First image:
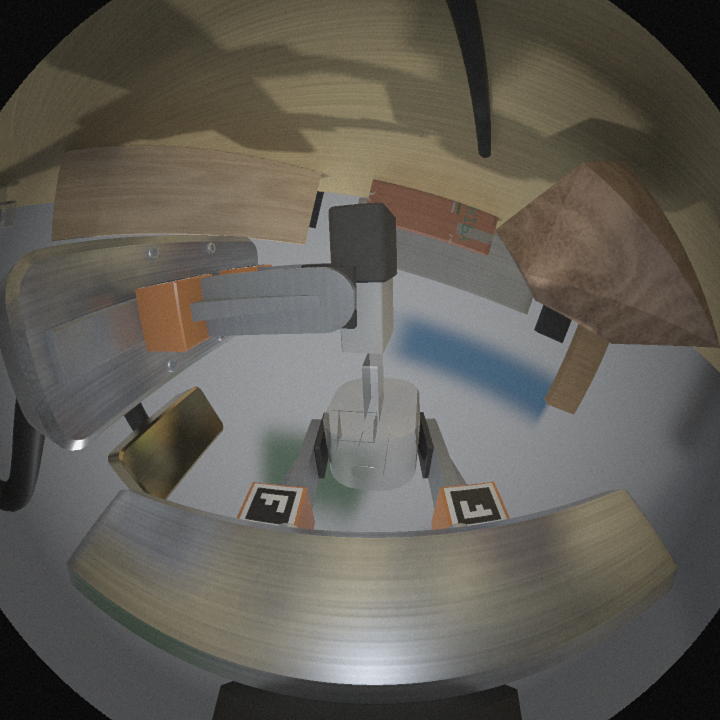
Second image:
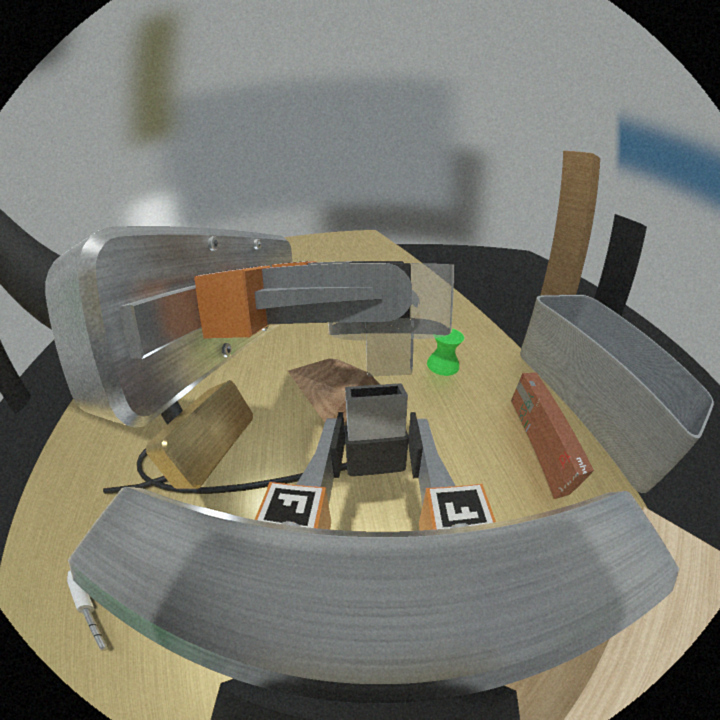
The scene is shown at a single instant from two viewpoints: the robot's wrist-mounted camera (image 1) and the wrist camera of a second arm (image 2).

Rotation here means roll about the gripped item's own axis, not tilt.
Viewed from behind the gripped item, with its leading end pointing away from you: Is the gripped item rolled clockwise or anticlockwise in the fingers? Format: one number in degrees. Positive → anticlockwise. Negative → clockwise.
+8

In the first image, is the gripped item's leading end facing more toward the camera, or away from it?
toward
